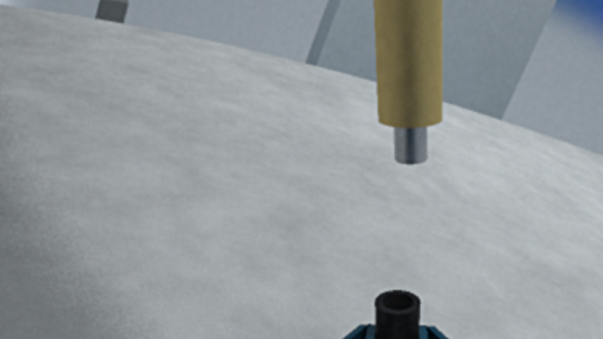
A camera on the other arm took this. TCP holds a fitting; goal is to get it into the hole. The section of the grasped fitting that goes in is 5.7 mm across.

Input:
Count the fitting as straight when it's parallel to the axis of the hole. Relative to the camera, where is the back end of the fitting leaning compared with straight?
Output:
Toward the camera

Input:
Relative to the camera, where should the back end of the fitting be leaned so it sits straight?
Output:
Away from the camera

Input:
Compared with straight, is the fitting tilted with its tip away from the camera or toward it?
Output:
It's tilted with its tip away from the camera.

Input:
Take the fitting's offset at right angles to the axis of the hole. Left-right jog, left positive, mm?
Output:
1.7 mm

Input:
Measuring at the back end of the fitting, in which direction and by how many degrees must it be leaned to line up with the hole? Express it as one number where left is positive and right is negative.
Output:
-3°

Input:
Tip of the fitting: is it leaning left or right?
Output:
Right.

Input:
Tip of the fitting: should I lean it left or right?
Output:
Left.
